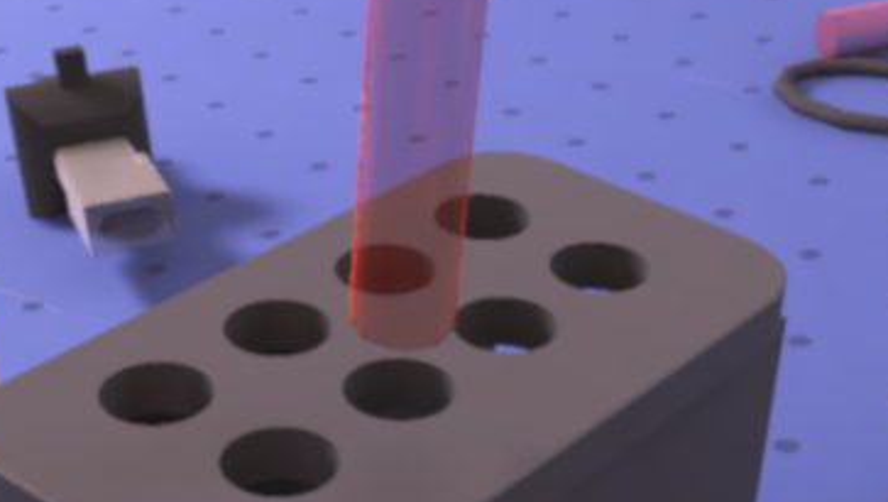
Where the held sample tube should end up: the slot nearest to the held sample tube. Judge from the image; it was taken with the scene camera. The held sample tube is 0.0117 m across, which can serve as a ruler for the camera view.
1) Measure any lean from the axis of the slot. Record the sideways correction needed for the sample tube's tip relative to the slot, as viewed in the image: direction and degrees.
Right, 3°

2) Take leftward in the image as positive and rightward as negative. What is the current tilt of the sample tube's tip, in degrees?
3°

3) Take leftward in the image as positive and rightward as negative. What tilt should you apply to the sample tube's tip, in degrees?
-3°

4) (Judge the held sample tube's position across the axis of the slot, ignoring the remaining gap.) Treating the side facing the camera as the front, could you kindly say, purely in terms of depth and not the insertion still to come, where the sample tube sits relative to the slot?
In front of it
